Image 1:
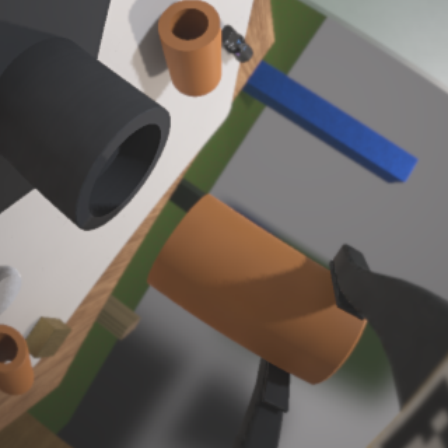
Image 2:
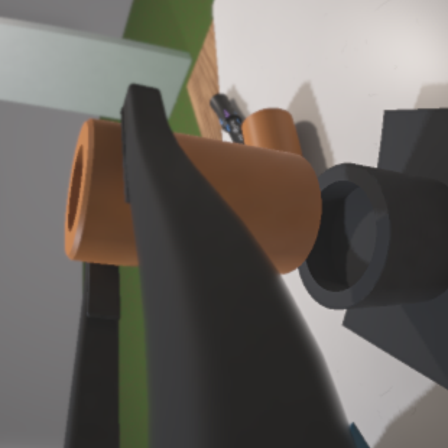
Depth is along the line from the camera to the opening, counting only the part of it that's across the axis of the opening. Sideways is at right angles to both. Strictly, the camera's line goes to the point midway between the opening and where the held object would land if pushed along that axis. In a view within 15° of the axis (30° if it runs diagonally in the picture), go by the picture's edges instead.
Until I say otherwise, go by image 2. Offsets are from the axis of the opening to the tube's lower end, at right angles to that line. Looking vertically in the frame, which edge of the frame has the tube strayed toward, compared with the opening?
The top edge
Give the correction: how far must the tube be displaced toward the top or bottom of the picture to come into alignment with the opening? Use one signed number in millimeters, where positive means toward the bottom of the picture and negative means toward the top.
+5.5 mm
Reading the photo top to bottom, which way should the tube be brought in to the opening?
Toward the bottom
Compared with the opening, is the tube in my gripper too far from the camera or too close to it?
It's too close to the camera.
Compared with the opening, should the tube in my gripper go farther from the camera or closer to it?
It should go farther from the camera.
